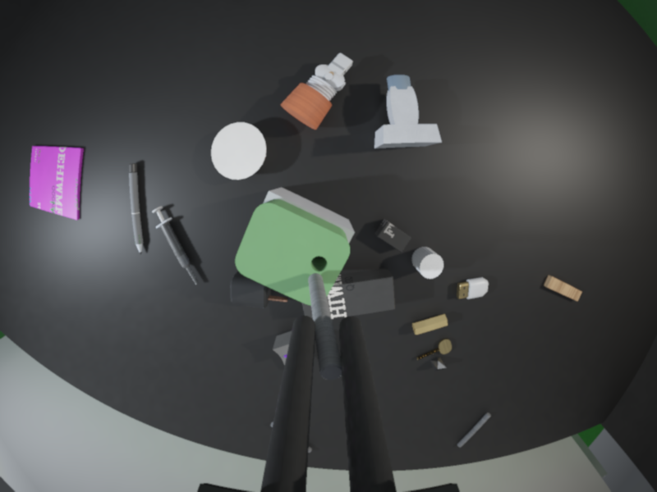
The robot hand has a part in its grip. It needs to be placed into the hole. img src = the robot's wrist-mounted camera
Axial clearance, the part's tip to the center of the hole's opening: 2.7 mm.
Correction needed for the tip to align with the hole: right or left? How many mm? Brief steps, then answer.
Tip at (315, 279), hole at (319, 263)
Gap along the axis ≈ 2.7 mm
Pushed straight in, it lands at (315, 277)
Its miss has a component of 2.3 px left
Scale that way ≈ 1.62 px/mm
Offset = 2.3 / 1.62 = 1.4 mm
So: Right, 1.4 mm
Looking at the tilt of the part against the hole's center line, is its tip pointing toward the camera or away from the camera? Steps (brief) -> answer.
Tip at (315, 279)
50 mm back along its center line: (323, 327)
If it were straight, that would be at (311, 319)
The difference has a component of 7.3 px away from the camera
At about 1.89 px/mm, that's 7.3 / 1.89 = 3.9 mm
Its back end leans asin(3.9 / 50) = 4° that way, so its tip points toward the camera
So: Toward
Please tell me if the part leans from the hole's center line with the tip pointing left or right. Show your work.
Tip at (315, 279)
50 mm back along its center line: (323, 327)
If it were straight, that would be at (311, 319)
The difference has a component of 13.4 px right
At about 2.23 px/mm, that's 13.4 / 2.23 = 6.0 mm
Its back end leans asin(6.0 / 50) = 7° that way, so its tip points left
So: Left
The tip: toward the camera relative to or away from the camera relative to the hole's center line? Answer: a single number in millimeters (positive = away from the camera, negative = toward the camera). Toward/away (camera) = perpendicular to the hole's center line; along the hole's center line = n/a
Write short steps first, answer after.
Tip at (315, 279), hole at (319, 263)
Gap along the axis ≈ 2.7 mm
Pushed straight in, it lands at (315, 277)
Its miss has a component of 13.8 px away from the camera
Scale that way ≈ 1.52 px/mm
Offset = 13.8 / 1.52 = 9.1 mm
So: 9.1
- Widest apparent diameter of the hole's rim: 17 px
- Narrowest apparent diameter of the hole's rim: 16 px
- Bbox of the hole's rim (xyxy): [310, 256, 327, 271]
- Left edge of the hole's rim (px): (310, 263)
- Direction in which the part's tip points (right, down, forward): [-0.12, -0.34, 0.93]
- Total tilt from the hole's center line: 8°
